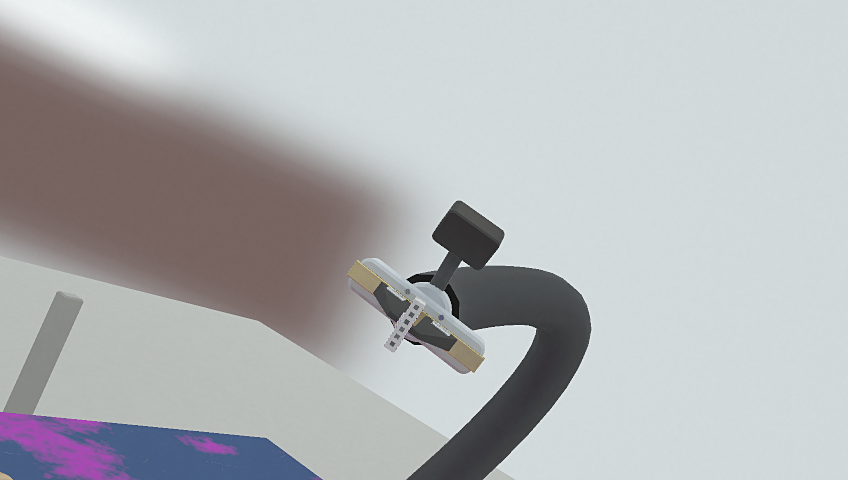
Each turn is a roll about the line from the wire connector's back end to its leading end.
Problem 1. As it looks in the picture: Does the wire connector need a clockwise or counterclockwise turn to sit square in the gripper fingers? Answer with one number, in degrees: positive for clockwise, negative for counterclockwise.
4.0
